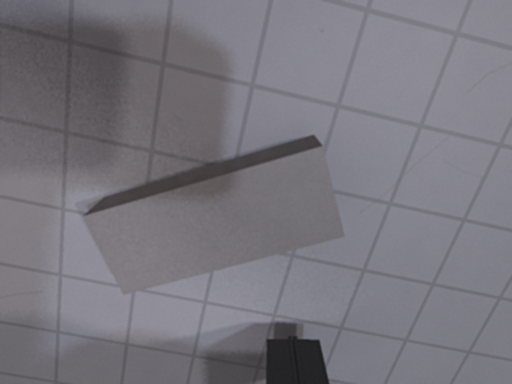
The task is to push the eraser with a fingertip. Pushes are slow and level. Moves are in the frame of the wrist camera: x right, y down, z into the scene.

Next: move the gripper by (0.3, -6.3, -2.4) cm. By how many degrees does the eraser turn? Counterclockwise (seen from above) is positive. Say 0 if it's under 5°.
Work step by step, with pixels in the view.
The push goes from (291, 362) to (316, 113).
In the view, it goes mostly up.
The center of mass is at (217, 215).
The push's line passes right of the center of mass.
Pushing up, right of the center of mass, turns it counterclockwise.
Answer: 50
